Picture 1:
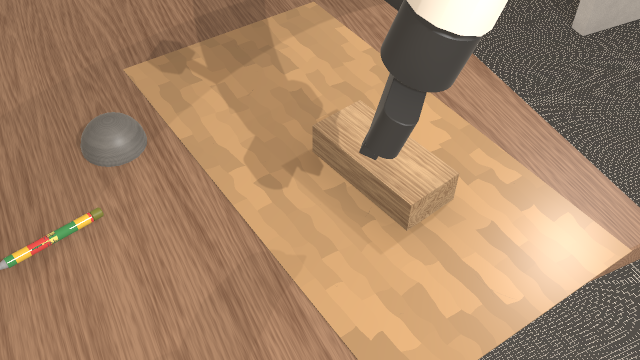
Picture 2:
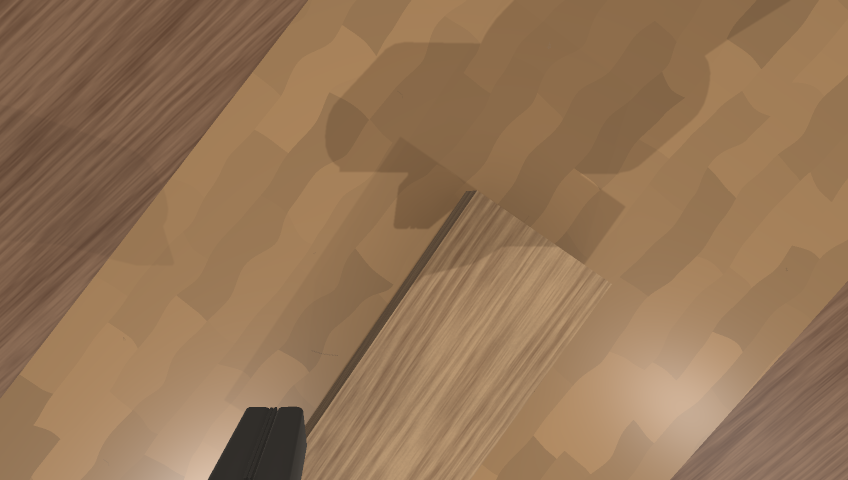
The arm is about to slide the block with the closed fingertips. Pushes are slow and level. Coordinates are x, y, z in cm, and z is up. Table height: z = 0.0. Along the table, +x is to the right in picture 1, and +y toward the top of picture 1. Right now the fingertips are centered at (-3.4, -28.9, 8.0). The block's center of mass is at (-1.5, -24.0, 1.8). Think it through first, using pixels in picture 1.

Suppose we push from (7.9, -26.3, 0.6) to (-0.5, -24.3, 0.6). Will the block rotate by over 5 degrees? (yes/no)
Center of mass: (381, 161)
Path: (478, 188) to (391, 172)
The line of the push goes through the center of mass.
The fingertip meets that side 53° from head-on, so it slides along it, and the force ends up left of the center of mass.
That turns it clockwise.
Answer: yes
